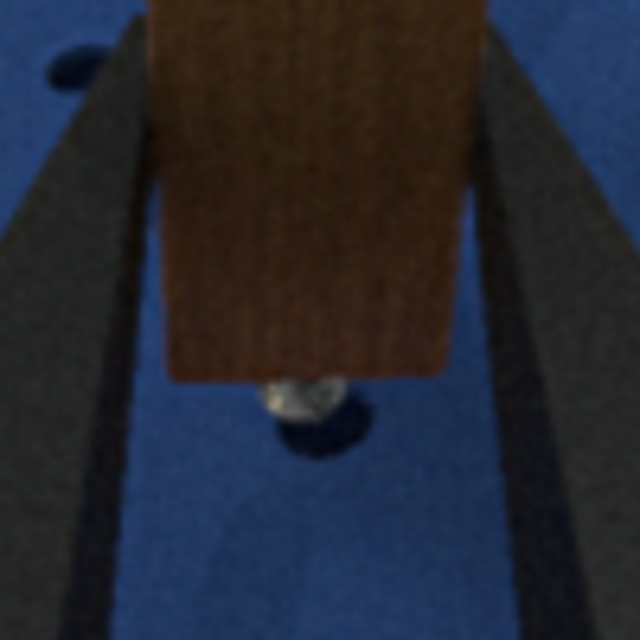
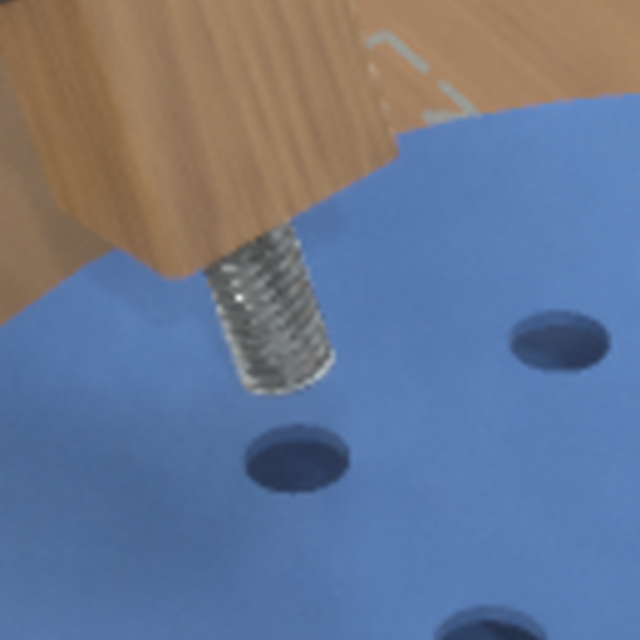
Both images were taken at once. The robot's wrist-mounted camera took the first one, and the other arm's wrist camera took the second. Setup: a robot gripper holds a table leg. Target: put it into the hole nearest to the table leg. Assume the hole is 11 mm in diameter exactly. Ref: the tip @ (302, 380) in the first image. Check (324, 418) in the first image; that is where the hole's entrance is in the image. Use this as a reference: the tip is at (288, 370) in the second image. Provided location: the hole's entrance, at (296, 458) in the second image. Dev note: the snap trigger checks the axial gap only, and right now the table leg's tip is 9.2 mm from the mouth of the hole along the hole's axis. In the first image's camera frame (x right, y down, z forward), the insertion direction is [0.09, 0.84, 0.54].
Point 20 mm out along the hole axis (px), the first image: (299, 288)
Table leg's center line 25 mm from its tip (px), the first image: (306, 244)
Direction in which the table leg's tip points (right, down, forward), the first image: [-0.07, 0.72, 0.69]
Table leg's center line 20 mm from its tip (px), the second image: (231, 200)
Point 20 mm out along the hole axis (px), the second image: (287, 299)
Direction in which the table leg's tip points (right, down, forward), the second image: [0.28, 0.79, 0.55]
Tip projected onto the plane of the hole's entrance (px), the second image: (292, 441)
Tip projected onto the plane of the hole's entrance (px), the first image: (313, 438)

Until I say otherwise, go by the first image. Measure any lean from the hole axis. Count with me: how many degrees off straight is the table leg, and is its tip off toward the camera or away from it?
13 degrees, away from the camera.

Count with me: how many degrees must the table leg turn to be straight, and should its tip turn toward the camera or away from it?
13 degrees, toward the camera.

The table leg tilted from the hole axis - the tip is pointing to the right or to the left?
Left

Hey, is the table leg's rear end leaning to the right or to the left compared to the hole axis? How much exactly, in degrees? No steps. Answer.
7° right

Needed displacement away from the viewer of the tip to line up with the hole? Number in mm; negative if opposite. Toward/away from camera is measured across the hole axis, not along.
2.3

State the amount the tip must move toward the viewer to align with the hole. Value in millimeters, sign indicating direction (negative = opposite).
-2.3

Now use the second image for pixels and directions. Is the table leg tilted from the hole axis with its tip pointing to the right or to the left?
Right

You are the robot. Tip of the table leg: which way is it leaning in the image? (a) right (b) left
a

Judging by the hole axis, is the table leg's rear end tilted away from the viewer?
Yes

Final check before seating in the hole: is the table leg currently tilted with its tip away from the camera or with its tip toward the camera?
It is tilted with its tip 6° toward the camera.
